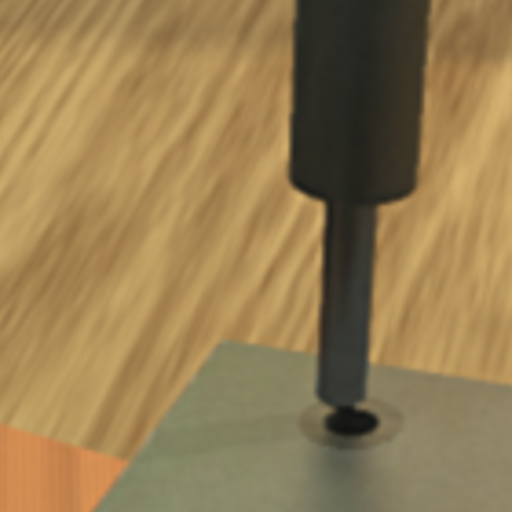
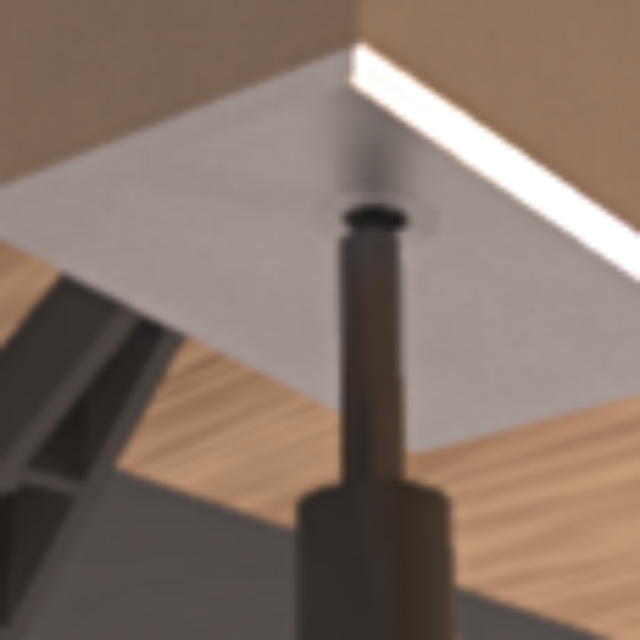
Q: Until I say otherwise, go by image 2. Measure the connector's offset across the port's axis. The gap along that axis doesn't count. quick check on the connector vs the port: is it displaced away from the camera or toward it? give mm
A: toward the camera, 0.9 mm

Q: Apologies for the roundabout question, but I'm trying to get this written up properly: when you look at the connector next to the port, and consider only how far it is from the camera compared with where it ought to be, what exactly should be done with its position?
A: Move it farther from the camera

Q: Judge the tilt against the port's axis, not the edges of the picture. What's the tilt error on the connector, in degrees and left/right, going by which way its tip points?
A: 3° left

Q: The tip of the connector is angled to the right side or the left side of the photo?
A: It is angled to the left side.

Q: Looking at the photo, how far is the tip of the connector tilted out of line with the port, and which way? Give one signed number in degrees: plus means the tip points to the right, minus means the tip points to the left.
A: -3°
